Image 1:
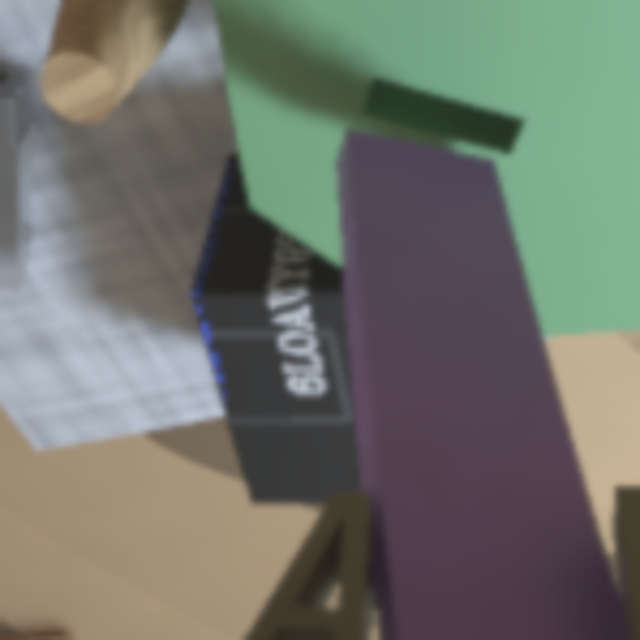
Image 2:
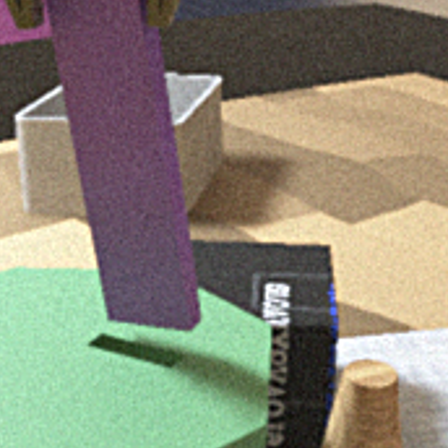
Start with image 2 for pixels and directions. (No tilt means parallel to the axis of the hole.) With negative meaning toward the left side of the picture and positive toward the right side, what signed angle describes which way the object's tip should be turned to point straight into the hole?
-7°
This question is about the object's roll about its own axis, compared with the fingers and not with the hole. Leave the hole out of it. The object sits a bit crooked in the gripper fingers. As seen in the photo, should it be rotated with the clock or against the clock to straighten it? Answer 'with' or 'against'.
against
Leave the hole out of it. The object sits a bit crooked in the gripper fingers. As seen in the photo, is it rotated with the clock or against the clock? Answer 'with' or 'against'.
with
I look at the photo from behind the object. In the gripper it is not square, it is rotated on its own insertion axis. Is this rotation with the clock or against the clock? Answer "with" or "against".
with
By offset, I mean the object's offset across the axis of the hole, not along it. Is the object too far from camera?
Yes
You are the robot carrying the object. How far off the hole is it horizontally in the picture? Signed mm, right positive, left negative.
+5 mm
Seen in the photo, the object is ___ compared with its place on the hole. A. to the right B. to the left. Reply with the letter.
A
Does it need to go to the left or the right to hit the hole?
left
